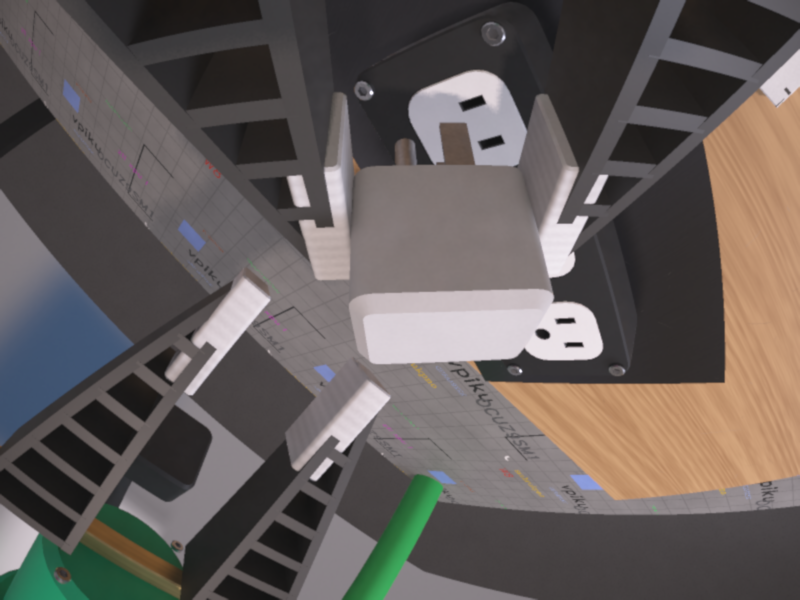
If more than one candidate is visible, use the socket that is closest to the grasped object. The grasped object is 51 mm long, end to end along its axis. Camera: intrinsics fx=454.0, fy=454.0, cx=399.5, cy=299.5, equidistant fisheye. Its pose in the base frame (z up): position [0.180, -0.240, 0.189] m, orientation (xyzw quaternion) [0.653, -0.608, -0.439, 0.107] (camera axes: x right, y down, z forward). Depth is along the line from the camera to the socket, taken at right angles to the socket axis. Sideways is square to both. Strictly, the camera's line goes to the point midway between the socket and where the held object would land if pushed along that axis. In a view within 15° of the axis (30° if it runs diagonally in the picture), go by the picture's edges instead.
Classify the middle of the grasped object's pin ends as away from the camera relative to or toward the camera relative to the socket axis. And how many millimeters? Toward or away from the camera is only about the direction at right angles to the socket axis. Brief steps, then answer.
Tip at (429, 144), socket at (466, 127)
Gap along the axis ≈ 23.3 mm
Pushed straight in, it lands at (462, 109)
Its miss has a component of 10.8 px toward the camera
Scale that way ≈ 2.98 px/mm
Offset = 10.8 / 2.98 = 3.6 mm
Answer: 3.6 mm toward

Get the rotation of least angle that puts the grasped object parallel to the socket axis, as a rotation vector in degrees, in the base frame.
[-26, 16, 0]

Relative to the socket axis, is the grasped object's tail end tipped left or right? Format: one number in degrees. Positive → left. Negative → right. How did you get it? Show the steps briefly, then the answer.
Tip at (429, 144)
50 mm back along its center line: (449, 334)
If it were straight, that would be at (309, 277)
The difference has a component of 145.5 px right
At about 5.79 px/mm, that's 145.5 / 5.79 = 25.1 mm
Its tail end leans asin(25.1 / 50) = 30° that way, so its tip points left
Answer: -30

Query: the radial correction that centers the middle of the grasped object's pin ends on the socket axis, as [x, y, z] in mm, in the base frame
[-5.6, -1.0, 0.0]

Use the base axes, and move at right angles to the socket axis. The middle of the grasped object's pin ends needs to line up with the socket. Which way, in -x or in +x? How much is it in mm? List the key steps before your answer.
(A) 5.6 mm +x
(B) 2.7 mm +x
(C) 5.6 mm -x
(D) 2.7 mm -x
Move right ≈ 4.4 mm, along [-0.65, -0.76, 0.00]
Move away from the camera ≈ 3.6 mm, along [-0.76, 0.65, 0.00]
x: 4.4 × -0.65 + 3.6 × -0.76 = -5.6 mm
Answer: C

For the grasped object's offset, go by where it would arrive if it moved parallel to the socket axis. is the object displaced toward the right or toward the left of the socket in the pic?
toward the left

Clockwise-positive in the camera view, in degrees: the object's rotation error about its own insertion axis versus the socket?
35°

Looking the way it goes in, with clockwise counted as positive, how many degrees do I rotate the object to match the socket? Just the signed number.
-35

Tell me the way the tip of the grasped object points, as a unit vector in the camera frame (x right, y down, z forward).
[-0.03, -0.87, 0.49]

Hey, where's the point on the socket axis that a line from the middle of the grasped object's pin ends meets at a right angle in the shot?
(435, 164)
